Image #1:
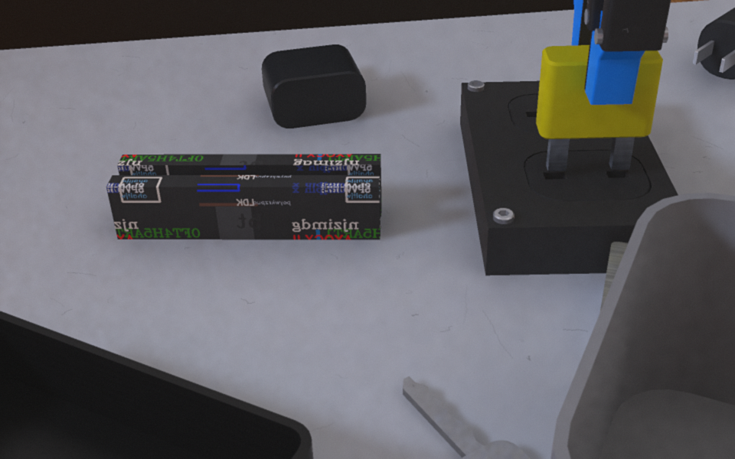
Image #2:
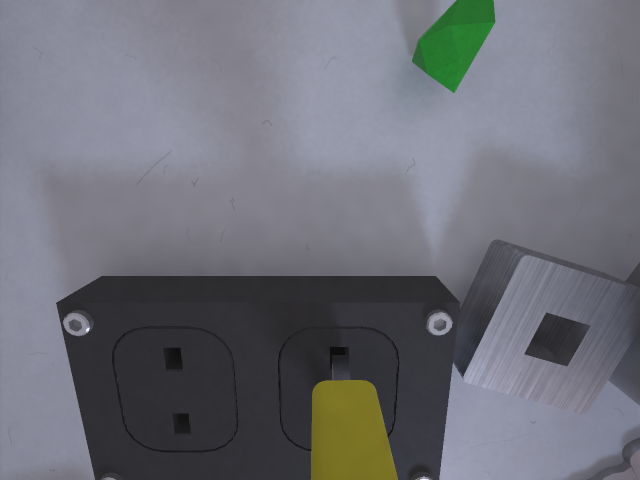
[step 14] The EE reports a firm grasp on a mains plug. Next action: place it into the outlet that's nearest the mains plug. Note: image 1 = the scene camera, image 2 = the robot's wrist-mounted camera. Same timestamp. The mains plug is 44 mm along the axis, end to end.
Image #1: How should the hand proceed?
It's lined up and straight, so push it straight in.

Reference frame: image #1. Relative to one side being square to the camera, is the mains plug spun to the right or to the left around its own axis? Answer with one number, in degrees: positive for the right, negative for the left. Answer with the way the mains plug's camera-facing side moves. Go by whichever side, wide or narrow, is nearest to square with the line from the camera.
14

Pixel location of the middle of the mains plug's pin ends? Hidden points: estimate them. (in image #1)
[587, 168]

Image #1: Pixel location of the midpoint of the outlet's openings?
[586, 174]

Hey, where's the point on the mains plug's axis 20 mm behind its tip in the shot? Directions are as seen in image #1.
[593, 117]

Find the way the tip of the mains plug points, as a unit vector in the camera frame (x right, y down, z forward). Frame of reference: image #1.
[0.03, 0.82, 0.58]

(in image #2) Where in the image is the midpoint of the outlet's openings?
[338, 392]

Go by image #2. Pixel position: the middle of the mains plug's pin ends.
[338, 398]

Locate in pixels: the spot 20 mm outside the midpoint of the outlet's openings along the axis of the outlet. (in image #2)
[342, 453]

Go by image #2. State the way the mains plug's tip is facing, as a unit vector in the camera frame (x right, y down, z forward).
[-0.01, -0.26, 0.96]

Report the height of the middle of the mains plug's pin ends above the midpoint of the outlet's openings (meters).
0.002 m

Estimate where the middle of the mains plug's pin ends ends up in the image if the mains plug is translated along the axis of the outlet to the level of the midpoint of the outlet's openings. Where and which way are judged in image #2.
[338, 392]

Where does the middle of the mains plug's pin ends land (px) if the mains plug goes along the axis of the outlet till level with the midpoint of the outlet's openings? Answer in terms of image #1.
[586, 174]
